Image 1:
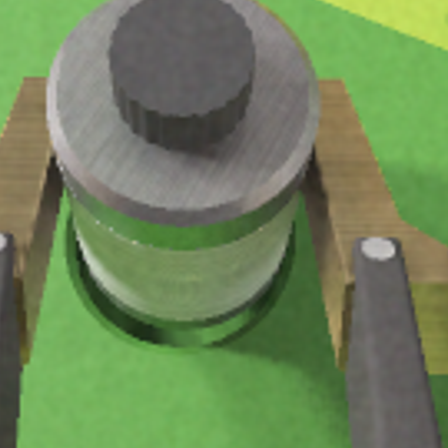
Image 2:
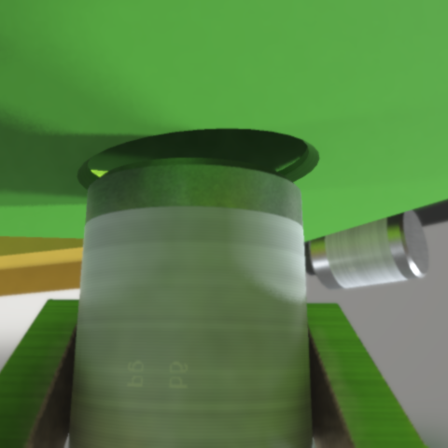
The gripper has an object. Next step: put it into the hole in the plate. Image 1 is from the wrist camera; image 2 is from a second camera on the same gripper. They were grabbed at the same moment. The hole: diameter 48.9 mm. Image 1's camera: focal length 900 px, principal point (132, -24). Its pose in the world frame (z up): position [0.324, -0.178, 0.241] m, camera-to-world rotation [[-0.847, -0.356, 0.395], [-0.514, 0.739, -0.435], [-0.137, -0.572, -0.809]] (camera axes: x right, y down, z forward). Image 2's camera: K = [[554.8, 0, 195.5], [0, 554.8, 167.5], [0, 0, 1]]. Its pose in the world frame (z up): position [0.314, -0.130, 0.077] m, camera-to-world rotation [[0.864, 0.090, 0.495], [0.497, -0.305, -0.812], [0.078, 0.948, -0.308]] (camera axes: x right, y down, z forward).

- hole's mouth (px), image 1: (178, 232)
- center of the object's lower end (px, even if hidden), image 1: (182, 225)
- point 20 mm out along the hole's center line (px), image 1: (169, 199)
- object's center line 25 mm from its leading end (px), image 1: (182, 181)
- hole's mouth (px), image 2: (198, 173)
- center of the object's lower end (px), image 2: (194, 188)
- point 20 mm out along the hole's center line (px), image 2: (206, 264)
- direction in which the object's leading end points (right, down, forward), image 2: [0.01, -0.95, 0.31]
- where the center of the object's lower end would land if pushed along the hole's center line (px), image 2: (193, 174)
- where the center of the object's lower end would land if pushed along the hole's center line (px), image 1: (183, 230)
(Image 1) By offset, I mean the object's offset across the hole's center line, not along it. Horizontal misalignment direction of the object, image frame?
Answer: right
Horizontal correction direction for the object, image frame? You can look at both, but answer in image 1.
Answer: left
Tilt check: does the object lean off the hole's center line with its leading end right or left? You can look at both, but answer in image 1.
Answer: left
